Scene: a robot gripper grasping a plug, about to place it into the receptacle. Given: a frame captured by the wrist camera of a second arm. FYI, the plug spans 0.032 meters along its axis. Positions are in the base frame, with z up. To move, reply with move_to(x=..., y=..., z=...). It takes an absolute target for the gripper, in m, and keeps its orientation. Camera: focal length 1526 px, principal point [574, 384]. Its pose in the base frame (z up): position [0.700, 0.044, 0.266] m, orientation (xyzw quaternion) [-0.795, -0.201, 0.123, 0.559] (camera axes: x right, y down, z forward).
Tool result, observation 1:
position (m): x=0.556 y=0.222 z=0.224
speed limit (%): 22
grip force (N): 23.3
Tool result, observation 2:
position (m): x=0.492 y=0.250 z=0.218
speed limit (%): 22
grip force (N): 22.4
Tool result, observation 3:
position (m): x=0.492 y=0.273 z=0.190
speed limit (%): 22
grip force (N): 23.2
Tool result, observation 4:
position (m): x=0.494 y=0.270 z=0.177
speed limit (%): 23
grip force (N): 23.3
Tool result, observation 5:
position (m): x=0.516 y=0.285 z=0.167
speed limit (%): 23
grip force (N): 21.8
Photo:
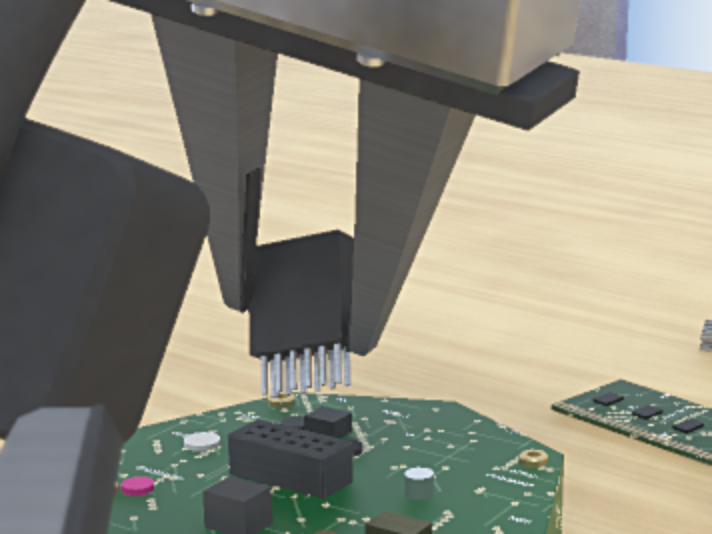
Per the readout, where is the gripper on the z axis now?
0.167
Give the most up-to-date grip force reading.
21.8 N
